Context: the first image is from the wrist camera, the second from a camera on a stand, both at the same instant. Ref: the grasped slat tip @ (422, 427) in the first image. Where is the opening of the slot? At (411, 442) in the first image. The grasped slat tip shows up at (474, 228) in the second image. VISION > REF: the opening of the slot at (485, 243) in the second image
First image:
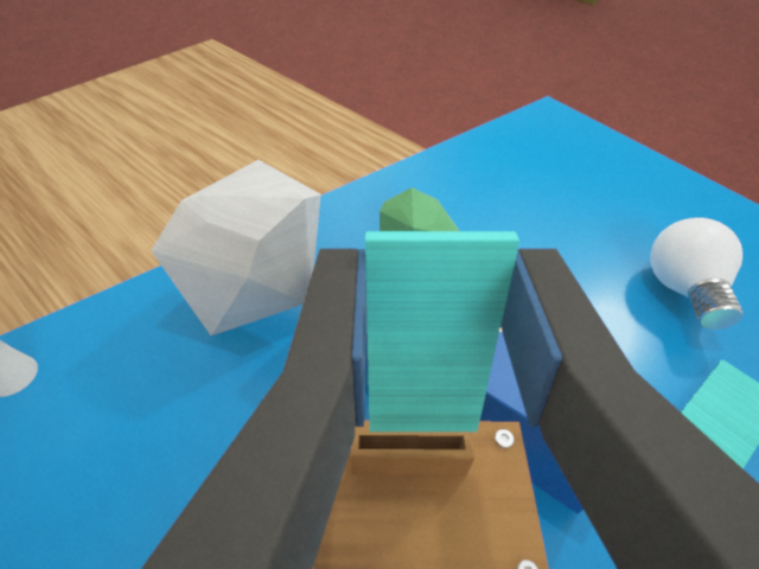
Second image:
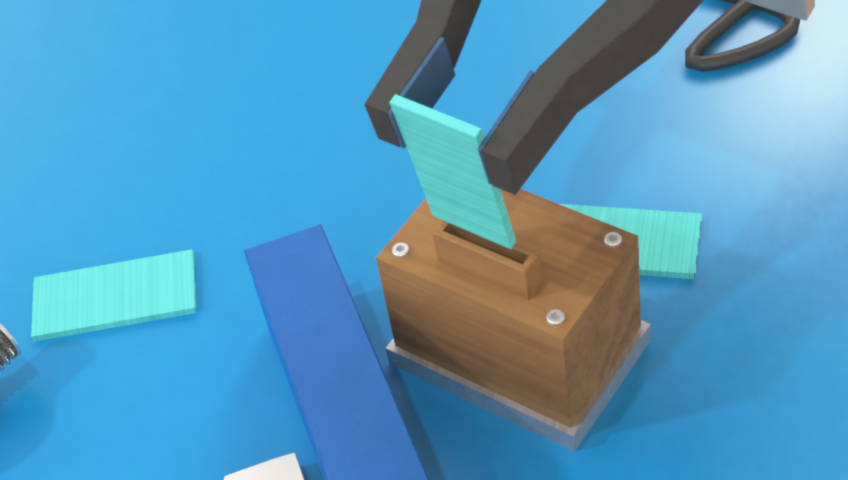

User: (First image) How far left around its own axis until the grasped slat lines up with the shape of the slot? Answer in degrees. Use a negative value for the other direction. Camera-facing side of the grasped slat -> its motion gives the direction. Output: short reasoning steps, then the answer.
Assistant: Across its tip, its midline runs from (369, 427) to (476, 427)
Matched to the slot, that would run from (369, 427) to (476, 427)
So it's rolled about 0°
=> 0
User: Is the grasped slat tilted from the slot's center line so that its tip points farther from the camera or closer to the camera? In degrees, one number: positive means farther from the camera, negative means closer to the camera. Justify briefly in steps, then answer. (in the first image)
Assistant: If it were straight, the grasped slat would be seen about 25° from end-on
It's seen about 35° from end-on
Its back end leans 35 - 25 = 10° farther from the camera, so its tip points closer to the camera
=> -10
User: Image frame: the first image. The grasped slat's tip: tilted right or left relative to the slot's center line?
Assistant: right
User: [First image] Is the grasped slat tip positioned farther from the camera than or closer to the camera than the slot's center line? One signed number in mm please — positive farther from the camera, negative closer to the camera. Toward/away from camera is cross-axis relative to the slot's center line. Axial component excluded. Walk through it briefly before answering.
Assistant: The first image: tip at (422, 427), slot at (411, 442)
The second image: tip at (474, 228), slot at (485, 243)
Let g be the gap along the axis, d the offset away from the first image's camera, and s the offset to the right in the first image
s ≈ 2.0 mm
In the first image it looks 4.0 mm out along the axis: 0.38 g + 0.92 d - 0.02 s = 4.0
In the second image it looks 4.5 mm out along the axis: 0.66 g - 0.47 d + 0.59 s = 4.5
Solving: g = 6.3 mm, d = 1.8 mm
=> 1.8
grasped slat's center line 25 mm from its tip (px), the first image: (429, 359)
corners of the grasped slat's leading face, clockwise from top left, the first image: (369, 422), (475, 422), (477, 432), (369, 432)
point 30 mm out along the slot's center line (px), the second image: (475, 171)
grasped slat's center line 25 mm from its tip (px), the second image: (457, 181)
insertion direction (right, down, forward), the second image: [0.12, 0.65, 0.75]
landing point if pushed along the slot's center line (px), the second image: (476, 243)
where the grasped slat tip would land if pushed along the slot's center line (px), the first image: (420, 437)
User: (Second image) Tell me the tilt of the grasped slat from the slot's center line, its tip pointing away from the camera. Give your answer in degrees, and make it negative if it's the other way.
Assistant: 9
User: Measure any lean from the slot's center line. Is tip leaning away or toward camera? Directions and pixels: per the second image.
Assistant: away
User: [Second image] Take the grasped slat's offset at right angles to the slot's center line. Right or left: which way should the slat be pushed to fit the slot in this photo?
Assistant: It should be pushed to the right.
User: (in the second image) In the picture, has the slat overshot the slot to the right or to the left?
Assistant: It has overshot to the left.
